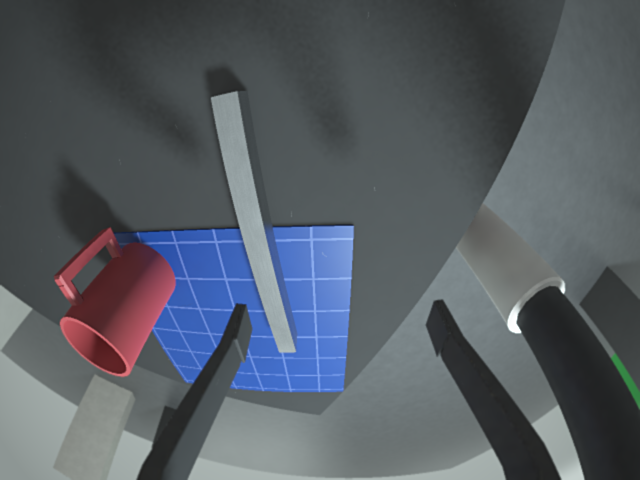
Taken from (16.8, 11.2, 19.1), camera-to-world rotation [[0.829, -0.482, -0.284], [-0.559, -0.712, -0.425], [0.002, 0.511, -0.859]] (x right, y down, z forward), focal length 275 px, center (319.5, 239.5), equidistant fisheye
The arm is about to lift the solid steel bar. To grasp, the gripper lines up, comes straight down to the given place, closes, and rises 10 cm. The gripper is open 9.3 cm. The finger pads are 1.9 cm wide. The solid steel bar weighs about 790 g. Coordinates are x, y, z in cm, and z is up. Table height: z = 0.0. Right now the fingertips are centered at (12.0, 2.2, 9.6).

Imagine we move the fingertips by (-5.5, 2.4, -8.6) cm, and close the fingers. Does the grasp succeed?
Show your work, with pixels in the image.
Open fingertips: (204, 245) and (317, 245)
Their height above the table: 1.0 cm
Way in: clear.
The fingers overlap it by 1.5 cm from their tips.
Width at the pads: 1.8 cm
Once gripped, the pads press on it about 5° from head-on.
Weight: about 790 g
Center of mass: (262, 248), 0.2 cm horizontally from the middle of where it's gripped
The pads can hold that.
Answer: Yes

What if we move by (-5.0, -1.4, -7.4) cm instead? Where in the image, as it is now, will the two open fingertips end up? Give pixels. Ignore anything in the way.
(234, 283) and (348, 283)

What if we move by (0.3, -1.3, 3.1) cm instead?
(261, 379) and (458, 368)

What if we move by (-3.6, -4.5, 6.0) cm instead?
(246, 460) and (417, 456)

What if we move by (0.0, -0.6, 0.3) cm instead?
(256, 328) and (434, 323)
